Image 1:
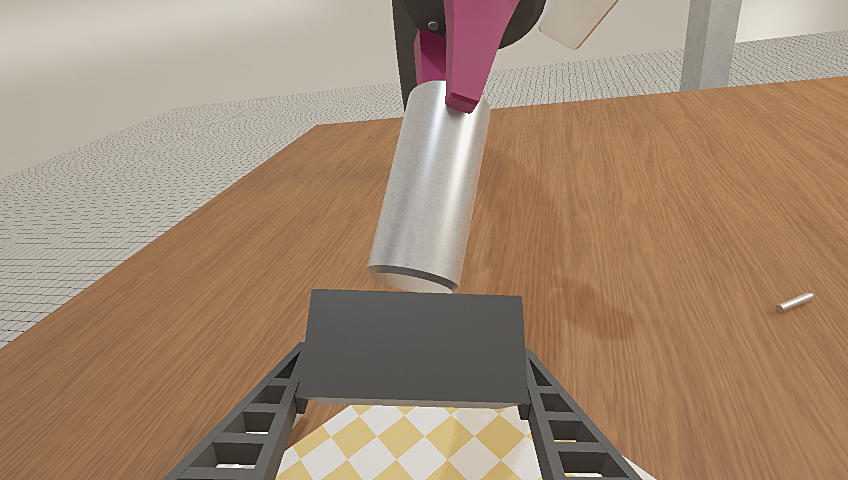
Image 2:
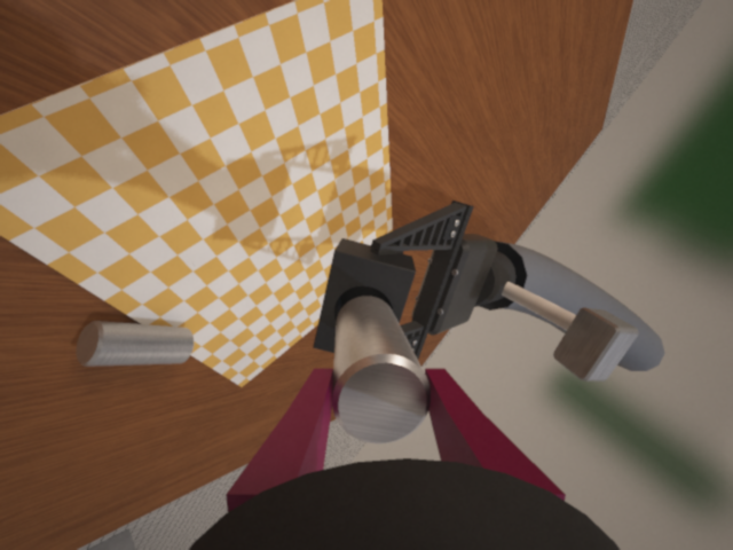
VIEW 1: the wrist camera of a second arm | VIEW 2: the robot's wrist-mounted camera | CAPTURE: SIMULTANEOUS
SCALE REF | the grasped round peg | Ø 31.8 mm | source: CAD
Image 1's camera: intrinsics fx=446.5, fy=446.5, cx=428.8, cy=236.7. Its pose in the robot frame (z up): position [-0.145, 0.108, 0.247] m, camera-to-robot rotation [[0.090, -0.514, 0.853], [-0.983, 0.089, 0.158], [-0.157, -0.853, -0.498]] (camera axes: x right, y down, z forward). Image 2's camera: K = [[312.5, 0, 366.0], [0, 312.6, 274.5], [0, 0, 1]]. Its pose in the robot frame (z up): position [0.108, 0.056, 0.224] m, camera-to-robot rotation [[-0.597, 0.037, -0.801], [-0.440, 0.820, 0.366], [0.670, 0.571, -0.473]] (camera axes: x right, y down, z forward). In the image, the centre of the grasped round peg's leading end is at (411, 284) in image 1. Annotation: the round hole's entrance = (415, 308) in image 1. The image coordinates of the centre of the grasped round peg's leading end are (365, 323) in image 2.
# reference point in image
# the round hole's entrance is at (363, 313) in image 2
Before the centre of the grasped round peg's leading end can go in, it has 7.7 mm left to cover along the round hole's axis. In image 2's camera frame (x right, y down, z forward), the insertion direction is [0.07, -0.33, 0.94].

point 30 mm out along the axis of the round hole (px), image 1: (418, 227)
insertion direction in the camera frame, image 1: [-0.03, 0.92, -0.39]
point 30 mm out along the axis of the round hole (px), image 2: (358, 342)
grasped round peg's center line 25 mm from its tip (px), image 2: (369, 342)
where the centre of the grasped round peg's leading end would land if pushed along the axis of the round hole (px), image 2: (366, 317)
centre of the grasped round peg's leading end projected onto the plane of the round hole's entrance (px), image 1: (410, 307)
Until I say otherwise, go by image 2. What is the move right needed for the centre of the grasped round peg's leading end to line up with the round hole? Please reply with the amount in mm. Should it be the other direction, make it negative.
-2
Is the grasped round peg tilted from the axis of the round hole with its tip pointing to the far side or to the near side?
far side
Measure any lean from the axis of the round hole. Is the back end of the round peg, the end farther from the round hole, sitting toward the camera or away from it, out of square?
Toward the camera
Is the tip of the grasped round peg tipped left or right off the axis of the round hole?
left
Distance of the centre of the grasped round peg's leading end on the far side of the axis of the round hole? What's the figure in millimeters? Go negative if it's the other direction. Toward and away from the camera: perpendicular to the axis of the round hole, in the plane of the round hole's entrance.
2
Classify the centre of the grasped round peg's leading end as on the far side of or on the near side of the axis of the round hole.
far side
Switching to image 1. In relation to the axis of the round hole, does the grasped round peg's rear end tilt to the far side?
no
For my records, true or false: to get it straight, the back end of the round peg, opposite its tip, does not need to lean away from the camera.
False
